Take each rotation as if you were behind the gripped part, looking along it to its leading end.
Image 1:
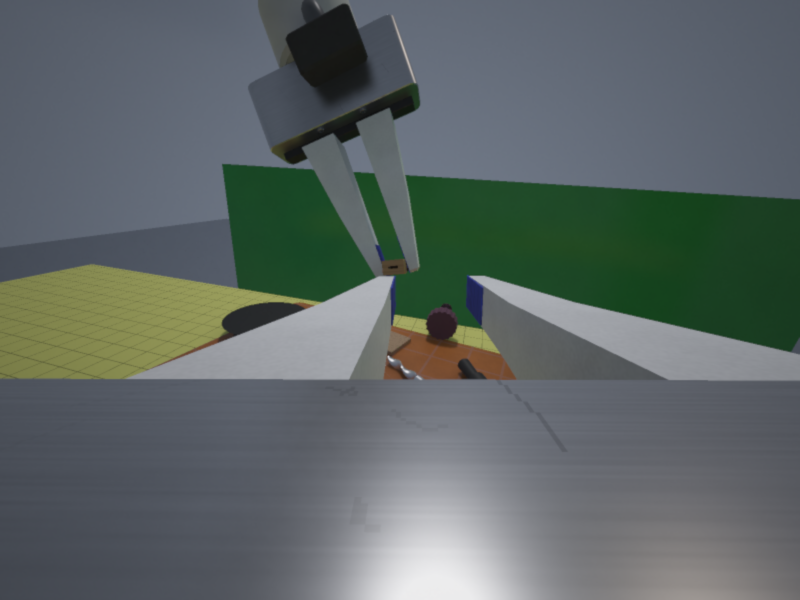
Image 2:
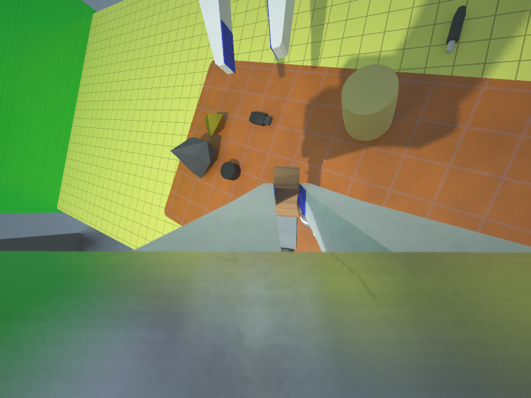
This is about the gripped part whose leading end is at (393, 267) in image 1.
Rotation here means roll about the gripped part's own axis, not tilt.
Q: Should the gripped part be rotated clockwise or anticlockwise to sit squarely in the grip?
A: Clockwise
